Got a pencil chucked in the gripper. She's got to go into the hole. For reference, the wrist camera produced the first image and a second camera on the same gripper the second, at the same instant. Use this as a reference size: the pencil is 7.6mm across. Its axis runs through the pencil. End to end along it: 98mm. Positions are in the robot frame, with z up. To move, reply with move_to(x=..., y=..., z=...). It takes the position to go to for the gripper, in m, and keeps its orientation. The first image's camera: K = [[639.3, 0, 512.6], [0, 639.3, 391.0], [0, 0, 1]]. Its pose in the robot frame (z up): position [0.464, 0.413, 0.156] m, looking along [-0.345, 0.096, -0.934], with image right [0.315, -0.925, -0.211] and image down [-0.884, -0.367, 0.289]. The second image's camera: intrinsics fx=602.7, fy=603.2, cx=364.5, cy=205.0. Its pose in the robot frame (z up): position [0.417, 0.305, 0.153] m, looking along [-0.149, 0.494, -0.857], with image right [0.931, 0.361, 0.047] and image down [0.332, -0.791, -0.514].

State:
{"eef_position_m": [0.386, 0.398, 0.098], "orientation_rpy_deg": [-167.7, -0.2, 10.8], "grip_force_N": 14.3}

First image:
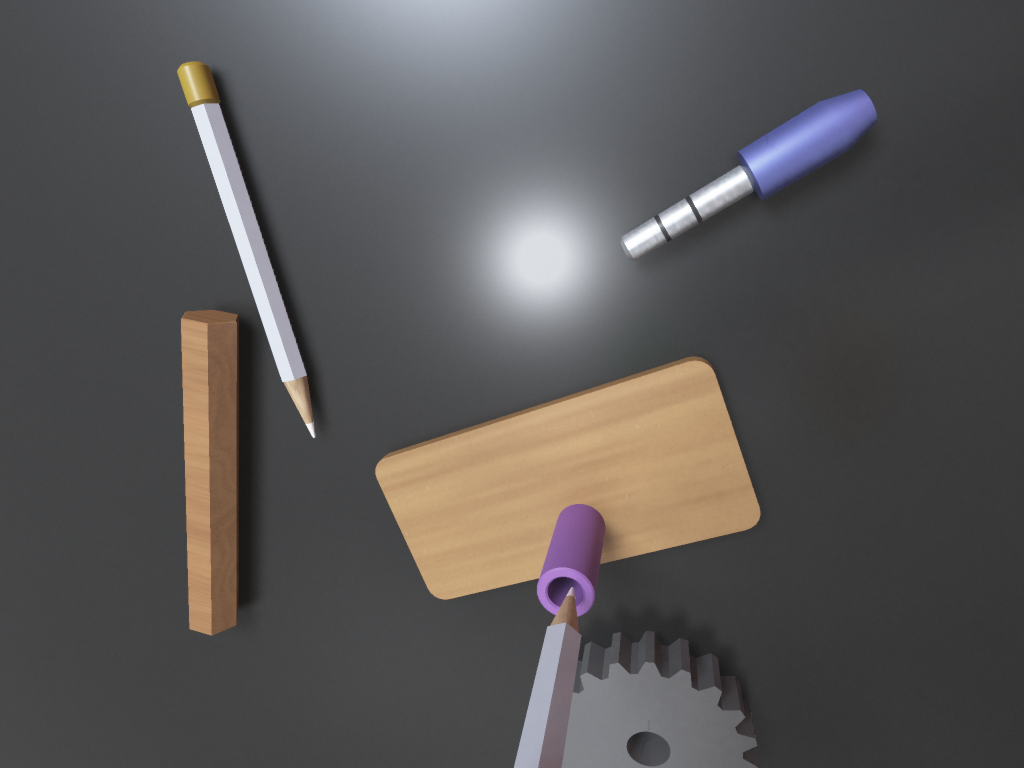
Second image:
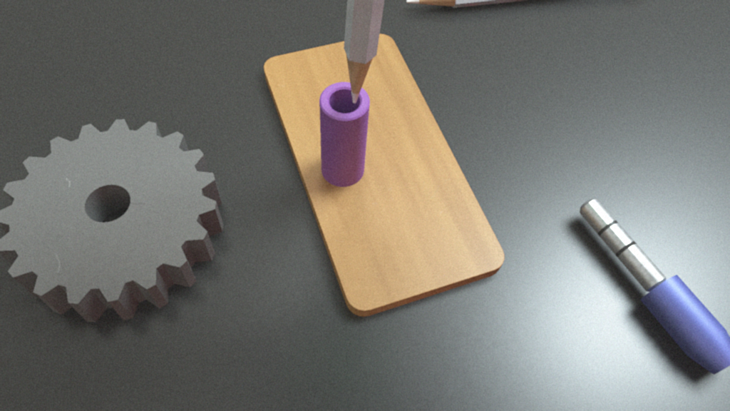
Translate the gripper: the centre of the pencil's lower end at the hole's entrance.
move_to(x=0.383, y=0.399, z=0.097)
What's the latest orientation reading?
[-167.7, -0.2, 10.8]
